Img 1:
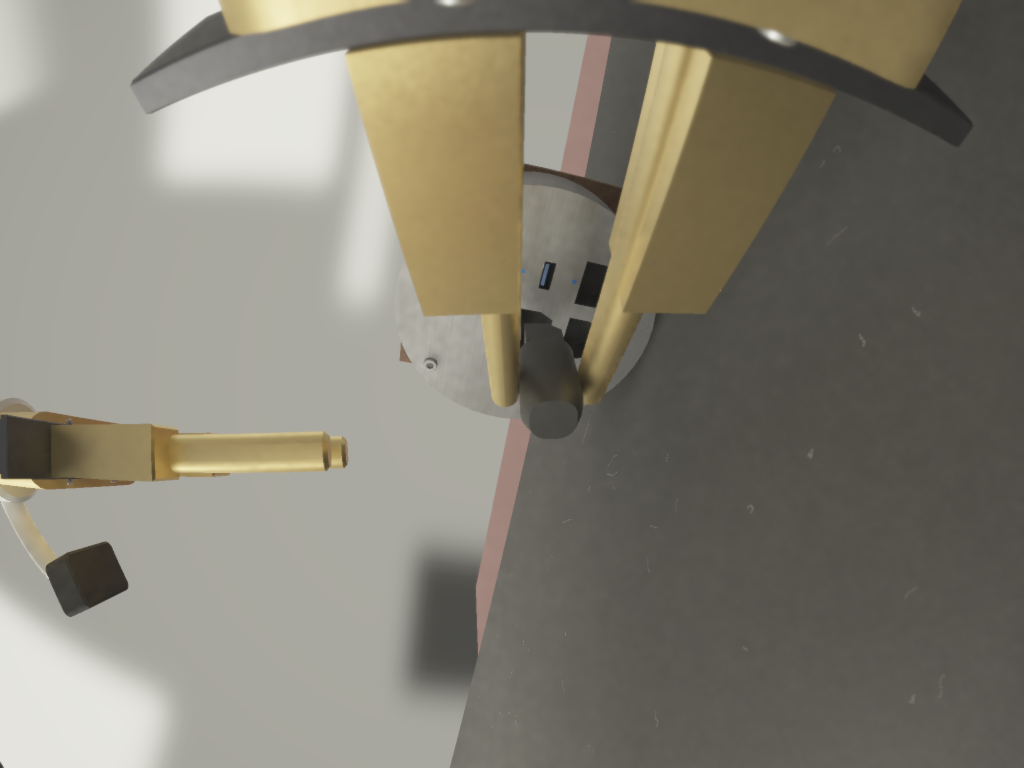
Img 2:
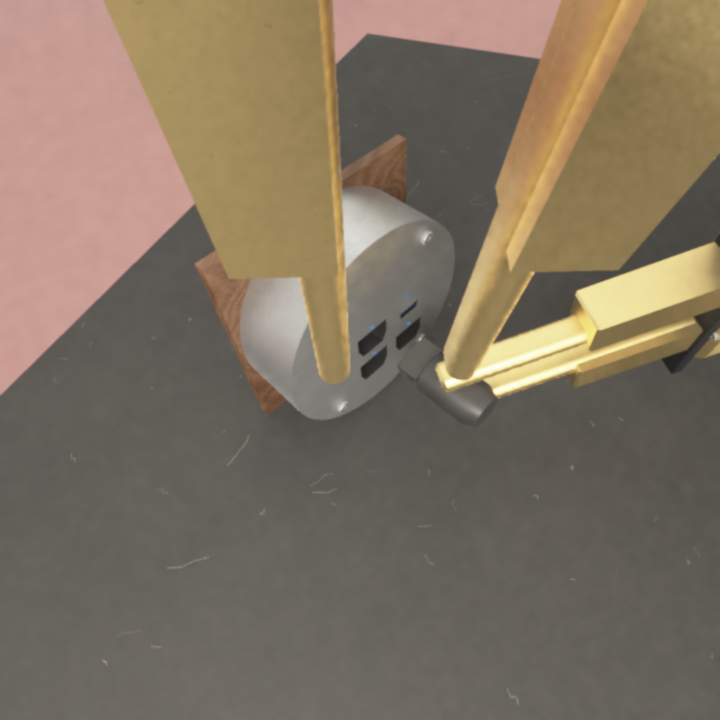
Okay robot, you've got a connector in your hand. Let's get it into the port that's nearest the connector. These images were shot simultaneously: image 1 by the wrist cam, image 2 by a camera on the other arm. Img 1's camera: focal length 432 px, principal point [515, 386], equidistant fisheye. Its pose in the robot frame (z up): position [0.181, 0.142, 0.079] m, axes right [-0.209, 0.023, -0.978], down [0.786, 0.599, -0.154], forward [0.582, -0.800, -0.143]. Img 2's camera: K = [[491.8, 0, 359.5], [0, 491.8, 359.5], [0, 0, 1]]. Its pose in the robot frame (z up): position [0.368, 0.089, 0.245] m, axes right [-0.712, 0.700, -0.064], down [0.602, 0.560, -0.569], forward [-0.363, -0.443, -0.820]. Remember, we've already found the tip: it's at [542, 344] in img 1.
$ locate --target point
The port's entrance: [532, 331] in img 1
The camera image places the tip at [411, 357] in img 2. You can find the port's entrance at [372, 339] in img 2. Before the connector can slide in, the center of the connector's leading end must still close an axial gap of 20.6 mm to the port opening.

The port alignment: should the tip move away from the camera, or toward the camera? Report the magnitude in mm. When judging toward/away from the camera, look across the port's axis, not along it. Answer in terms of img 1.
away, 5.3 mm
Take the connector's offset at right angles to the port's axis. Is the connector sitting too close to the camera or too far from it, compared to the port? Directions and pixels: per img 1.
Too close
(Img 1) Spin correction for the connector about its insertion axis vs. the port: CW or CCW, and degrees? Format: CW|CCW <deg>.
CW 12.8
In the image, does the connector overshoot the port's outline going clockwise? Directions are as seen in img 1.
No.
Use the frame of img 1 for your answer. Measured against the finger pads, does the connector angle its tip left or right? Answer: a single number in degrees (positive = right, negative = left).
0.1
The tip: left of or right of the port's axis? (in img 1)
right
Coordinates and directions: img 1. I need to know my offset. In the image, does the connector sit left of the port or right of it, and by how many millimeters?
Right of it, 3.6 mm
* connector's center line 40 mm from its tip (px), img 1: [552, 410]
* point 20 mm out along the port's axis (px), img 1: [535, 356]
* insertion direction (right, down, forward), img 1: [-0.02, -0.60, 0.80]
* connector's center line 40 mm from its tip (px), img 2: [478, 406]
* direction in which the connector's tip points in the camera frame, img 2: [-0.70, -0.56, 0.44]
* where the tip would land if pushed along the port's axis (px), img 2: [381, 334]
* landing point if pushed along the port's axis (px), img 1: [539, 319]
